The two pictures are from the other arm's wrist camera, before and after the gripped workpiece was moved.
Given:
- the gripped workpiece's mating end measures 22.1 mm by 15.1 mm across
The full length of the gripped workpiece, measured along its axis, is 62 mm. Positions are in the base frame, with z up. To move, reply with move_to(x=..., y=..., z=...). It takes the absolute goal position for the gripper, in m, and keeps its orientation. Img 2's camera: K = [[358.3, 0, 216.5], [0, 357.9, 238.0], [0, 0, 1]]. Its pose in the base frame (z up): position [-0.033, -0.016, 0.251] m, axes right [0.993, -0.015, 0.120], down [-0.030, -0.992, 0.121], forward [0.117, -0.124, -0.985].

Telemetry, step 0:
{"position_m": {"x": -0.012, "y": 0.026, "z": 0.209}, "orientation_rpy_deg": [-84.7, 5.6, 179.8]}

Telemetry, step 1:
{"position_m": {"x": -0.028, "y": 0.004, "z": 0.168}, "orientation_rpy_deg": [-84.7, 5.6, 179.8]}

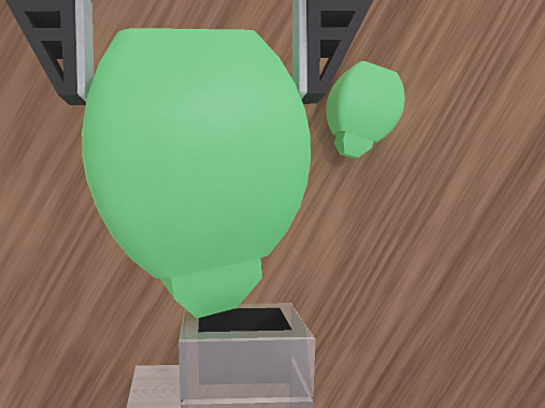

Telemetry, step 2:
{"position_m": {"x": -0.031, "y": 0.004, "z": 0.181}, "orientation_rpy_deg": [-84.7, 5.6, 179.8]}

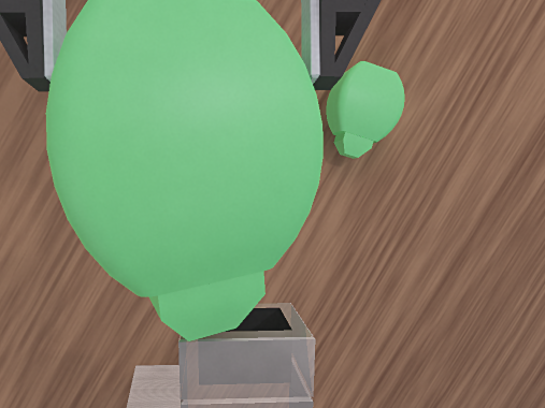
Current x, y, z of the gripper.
{"x": -0.031, "y": 0.004, "z": 0.181}
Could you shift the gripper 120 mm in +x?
move_to(x=0.089, y=0.004, z=0.181)
